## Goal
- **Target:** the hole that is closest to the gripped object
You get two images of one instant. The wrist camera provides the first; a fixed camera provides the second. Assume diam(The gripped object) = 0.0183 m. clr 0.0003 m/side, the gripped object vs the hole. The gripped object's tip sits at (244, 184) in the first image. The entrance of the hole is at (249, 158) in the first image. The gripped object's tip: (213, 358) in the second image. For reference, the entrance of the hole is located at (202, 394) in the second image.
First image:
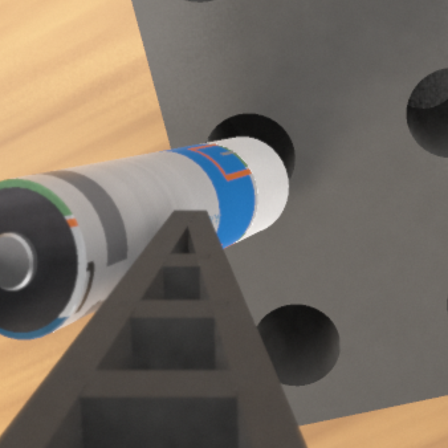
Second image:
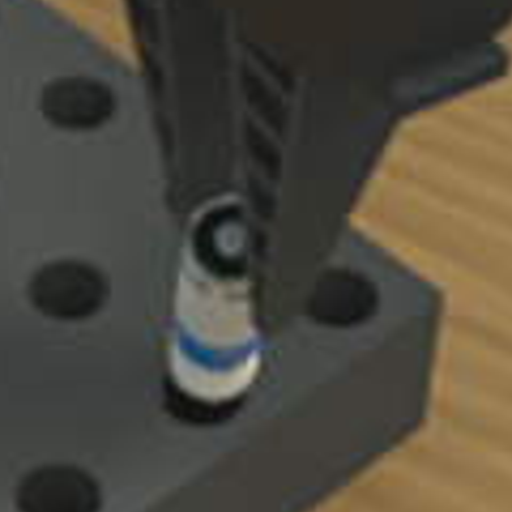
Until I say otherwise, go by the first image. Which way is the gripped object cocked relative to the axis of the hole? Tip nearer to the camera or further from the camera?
Further
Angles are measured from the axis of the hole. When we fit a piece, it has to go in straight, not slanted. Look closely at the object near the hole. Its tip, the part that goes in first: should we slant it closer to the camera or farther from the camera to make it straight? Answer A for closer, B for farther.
A
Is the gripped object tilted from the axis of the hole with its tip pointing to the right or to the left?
Right
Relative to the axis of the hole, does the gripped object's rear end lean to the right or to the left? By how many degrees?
21° left
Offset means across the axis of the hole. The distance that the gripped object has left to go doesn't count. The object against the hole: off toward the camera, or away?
away
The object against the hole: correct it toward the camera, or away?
toward the camera
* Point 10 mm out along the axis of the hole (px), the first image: (244, 173)
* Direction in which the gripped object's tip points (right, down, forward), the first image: [0.31, 0.02, 0.95]
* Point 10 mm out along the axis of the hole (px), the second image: (204, 363)
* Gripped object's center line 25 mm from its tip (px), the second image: (220, 316)
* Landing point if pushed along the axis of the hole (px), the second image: (210, 391)
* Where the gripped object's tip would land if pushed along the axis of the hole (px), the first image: (249, 168)
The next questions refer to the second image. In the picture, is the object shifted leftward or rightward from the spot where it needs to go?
It's shifted rightward.
